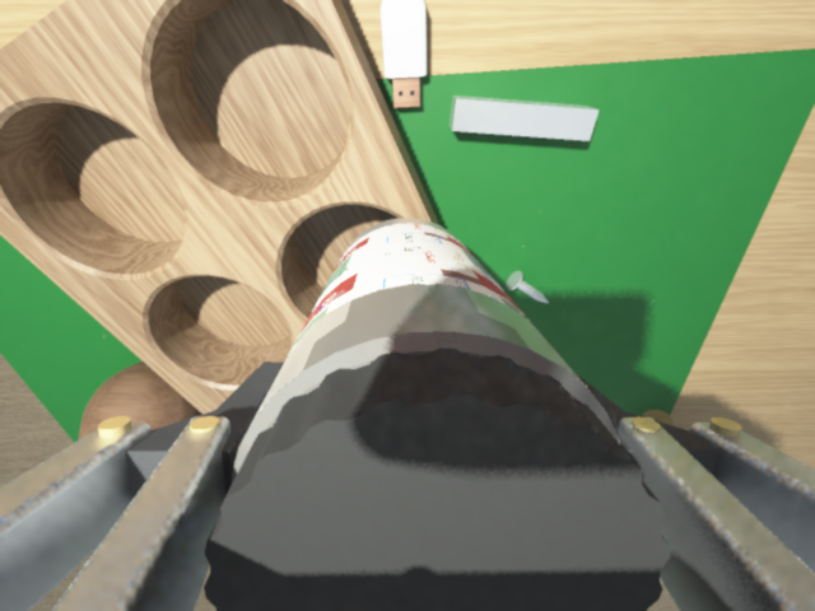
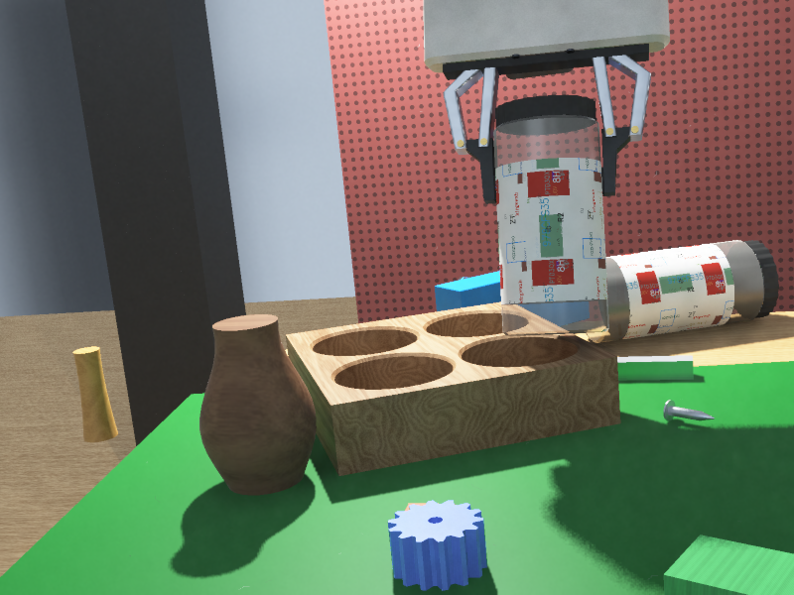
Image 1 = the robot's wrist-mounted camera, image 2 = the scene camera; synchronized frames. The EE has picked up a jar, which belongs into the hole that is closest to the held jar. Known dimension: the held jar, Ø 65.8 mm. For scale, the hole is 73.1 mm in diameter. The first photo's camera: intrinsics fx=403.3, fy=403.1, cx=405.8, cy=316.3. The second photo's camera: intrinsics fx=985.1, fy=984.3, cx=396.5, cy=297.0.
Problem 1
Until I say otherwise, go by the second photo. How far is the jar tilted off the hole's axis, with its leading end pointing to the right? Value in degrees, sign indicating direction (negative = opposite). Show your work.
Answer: Leading end at (555, 333)
50 mm back along its center line: (551, 253)
If it were straight, that would be at (550, 254)
The difference has a component of 1.7 px to the right
At about 1.63 px/mm, that's 1.7 / 1.63 = 1.0 mm
Its back end leans asin(1.0 / 50) = 1° that way, so its leading end points to the left
So: -1

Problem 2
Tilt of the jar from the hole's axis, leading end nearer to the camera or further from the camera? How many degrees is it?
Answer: Nearer, 14°

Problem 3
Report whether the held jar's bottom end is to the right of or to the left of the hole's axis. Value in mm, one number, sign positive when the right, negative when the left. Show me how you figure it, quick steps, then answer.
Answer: Leading end at (555, 333), hole at (518, 349)
Gap along the axis ≈ 9.2 mm
Pushed straight in, it lands at (556, 347)
Its miss has a component of 37.9 px to the right
Scale that way ≈ 1.61 px/mm
Offset = 37.9 / 1.61 = 23.5 mm
So: 23.5

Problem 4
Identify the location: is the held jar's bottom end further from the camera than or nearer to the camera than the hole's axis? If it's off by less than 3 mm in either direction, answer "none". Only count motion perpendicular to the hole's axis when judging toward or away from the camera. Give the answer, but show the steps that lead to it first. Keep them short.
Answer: The second photo: leading end at (555, 333), hole at (518, 349)
The first photo: leading end at (406, 289), hole at (357, 279)
Let g be the gap along the axis, d the offset away from the second photo's camera, and s the offset to the right in the second photo
s ≈ 23.6 mm
In the second photo it looks 8.3 mm out along the axis: 0.96 g + 0.27 d - 0.01 s = 8.3
In the first photo it looks 0.8 mm out along the axis: 0.5 g - 0.84 d - 0.22 s = 0.8
Solving: g = 9.3 mm, d = -1.6 mm
So: none
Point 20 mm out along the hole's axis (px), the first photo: (353, 301)
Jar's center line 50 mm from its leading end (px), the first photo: (410, 330)
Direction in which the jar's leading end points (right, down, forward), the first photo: [-0.03, -0.35, 0.93]
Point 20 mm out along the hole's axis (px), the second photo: (516, 318)
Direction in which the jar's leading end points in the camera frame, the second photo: [0.04, 1.00, -0.03]
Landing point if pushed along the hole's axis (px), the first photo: (405, 279)
